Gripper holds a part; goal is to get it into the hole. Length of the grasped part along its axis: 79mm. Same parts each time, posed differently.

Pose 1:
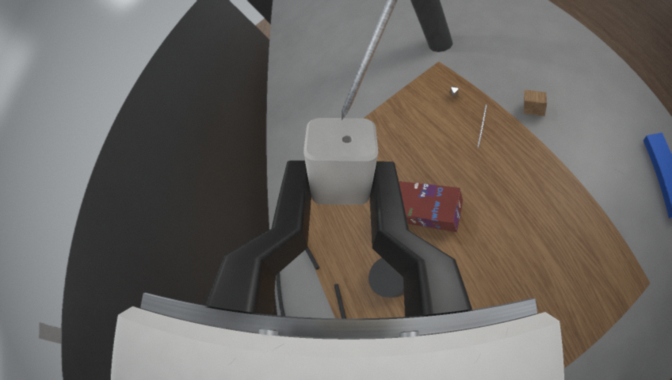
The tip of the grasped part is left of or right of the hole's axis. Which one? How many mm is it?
2 mm left
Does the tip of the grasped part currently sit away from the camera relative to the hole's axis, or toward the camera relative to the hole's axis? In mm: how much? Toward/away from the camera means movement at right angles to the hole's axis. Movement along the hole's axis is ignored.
3 mm toward
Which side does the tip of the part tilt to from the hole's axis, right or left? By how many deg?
17 degrees left
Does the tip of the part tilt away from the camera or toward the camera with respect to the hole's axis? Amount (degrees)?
7 degrees toward
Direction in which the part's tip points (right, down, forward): [-0.29, 0.58, 0.76]
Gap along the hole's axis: 11 mm

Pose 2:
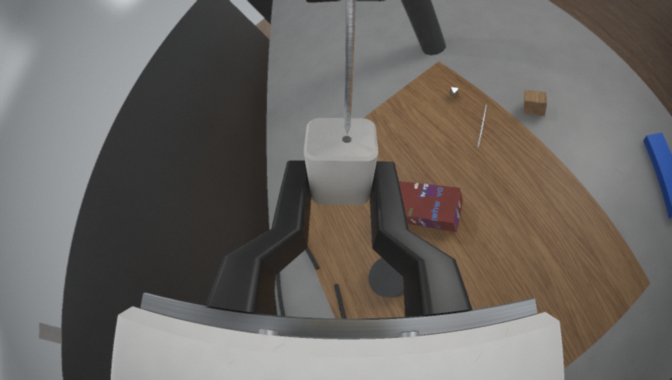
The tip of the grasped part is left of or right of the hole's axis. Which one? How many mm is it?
0 mm
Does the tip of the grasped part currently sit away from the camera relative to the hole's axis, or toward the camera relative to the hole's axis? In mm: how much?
0 mm
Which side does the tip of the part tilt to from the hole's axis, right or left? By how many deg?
0 degrees
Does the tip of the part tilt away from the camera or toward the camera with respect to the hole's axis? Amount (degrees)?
0 degrees
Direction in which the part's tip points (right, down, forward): [0.01, 0.52, 0.85]
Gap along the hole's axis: 2 mm

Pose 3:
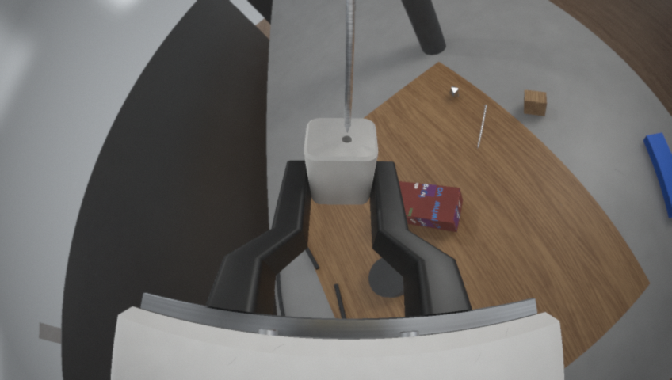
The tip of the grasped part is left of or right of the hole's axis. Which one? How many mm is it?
0 mm
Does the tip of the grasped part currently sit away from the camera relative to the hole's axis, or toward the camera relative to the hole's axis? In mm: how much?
0 mm
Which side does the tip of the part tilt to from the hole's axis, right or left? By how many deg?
0 degrees
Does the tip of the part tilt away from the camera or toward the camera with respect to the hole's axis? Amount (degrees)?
0 degrees
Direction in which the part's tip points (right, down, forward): [0.01, 0.52, 0.85]
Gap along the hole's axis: 3 mm

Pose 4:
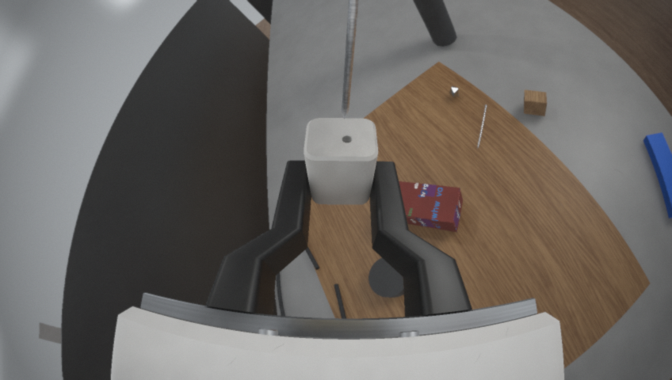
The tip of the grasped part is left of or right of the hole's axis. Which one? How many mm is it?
1 mm left
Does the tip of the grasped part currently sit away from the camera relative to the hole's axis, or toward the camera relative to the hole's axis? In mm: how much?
1 mm toward
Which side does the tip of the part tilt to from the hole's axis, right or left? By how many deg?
3 degrees left
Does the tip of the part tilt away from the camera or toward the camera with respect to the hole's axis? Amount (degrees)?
0 degrees
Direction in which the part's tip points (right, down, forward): [-0.03, 0.51, 0.86]
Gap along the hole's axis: 10 mm

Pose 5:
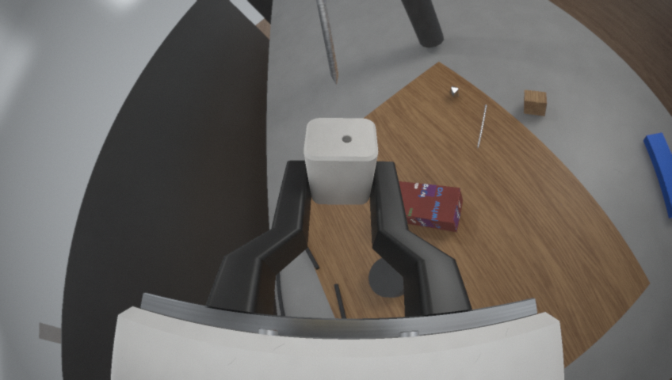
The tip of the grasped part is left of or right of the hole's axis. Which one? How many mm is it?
3 mm left
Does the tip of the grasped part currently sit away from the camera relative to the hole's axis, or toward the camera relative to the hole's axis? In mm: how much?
0 mm
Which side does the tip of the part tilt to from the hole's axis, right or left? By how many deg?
7 degrees right
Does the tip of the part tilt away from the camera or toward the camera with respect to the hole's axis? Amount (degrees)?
1 degree away
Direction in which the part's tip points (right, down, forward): [0.14, 0.51, 0.85]
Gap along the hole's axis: 22 mm

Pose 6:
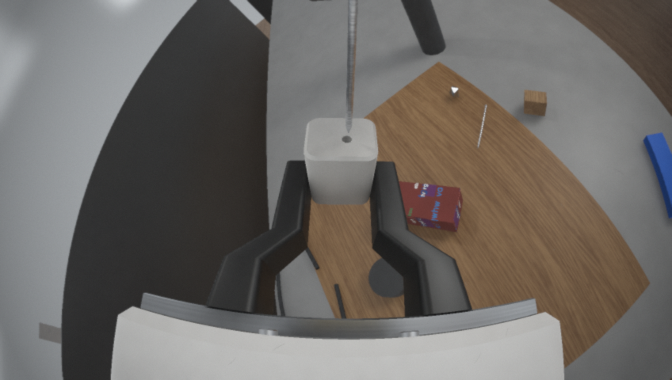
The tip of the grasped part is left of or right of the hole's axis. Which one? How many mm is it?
0 mm
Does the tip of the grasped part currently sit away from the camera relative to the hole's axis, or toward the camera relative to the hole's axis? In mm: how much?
0 mm
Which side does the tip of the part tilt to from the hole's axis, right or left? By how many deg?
0 degrees
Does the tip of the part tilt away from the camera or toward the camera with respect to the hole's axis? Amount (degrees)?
0 degrees
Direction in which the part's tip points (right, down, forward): [0.01, 0.52, 0.85]
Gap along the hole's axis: 3 mm

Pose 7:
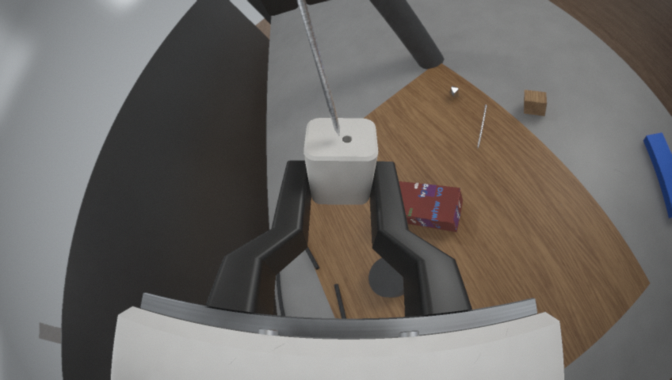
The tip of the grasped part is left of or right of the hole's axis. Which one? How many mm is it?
3 mm left
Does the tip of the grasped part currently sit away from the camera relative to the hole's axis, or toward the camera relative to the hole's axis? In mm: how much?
0 mm
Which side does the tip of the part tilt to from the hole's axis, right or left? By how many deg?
13 degrees right
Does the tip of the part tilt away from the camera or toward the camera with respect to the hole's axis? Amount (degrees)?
13 degrees toward
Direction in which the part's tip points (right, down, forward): [0.22, 0.69, 0.69]
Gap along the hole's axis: 2 mm

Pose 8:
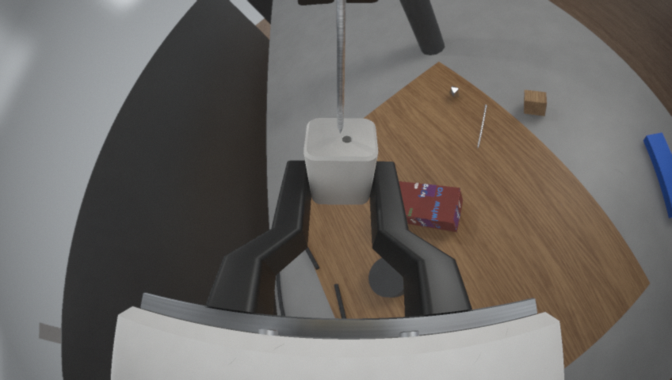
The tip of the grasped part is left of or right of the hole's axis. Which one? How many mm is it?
2 mm left
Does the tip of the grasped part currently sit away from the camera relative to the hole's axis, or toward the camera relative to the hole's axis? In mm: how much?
1 mm away
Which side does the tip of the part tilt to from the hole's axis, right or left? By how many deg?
0 degrees
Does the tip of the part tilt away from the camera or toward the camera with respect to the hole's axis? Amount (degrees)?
0 degrees
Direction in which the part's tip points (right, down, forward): [0.01, 0.52, 0.86]
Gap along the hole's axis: 1 mm
